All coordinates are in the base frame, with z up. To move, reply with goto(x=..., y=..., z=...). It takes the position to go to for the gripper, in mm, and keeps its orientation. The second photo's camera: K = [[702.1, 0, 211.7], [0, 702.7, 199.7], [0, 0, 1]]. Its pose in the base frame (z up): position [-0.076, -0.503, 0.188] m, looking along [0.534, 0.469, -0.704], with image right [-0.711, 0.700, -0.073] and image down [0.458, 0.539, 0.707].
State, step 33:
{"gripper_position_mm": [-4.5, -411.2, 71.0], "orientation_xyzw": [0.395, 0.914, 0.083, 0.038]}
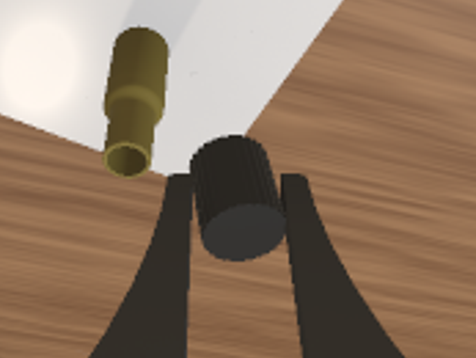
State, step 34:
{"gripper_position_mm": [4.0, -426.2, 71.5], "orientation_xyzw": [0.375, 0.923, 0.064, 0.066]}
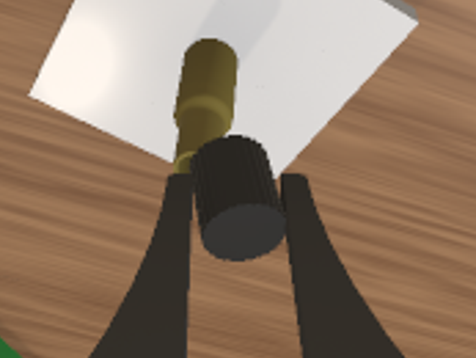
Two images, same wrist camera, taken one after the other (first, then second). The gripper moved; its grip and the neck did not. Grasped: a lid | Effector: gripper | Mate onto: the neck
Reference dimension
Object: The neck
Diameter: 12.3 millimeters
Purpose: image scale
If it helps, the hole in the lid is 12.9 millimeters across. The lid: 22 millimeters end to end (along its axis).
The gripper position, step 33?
[-4.5, -411.2, 71.0]

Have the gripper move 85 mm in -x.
goto(x=-81.0, y=-426.2, z=71.5)

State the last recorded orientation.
[0.375, 0.923, 0.064, 0.066]
